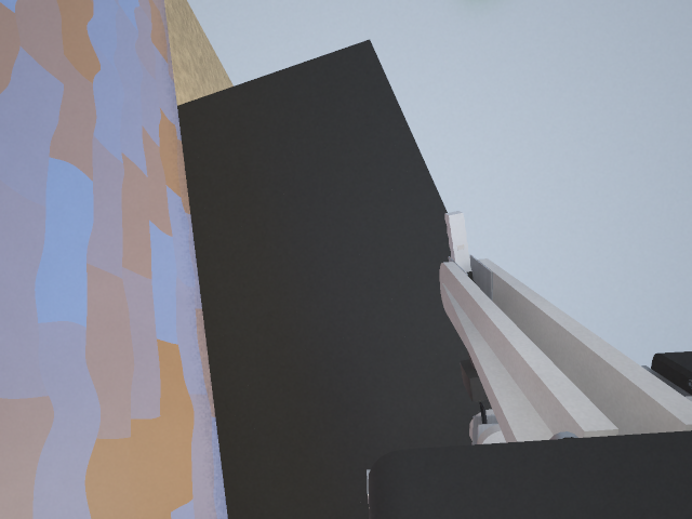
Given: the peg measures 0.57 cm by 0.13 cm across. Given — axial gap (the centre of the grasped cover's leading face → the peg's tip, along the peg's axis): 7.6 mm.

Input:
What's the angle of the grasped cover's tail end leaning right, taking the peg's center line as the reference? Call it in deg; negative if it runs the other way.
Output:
-1

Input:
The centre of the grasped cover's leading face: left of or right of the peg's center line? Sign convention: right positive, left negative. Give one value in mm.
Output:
-0.4

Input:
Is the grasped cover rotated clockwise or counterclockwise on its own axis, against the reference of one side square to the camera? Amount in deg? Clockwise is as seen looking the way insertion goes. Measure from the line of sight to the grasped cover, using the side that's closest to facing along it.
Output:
13 degrees counterclockwise

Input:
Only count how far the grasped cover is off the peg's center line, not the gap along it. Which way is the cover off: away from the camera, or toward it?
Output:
away

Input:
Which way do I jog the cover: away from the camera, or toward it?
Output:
toward
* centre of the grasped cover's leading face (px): (479, 390)
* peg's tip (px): (482, 405)
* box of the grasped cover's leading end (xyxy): [462, 379, 497, 402]
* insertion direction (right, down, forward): [0.20, 0.95, 0.24]
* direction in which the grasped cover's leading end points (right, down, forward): [0.21, 0.95, 0.23]
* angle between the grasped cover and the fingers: 90 degrees
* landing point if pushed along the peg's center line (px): (481, 403)
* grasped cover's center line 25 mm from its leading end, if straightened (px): (473, 346)
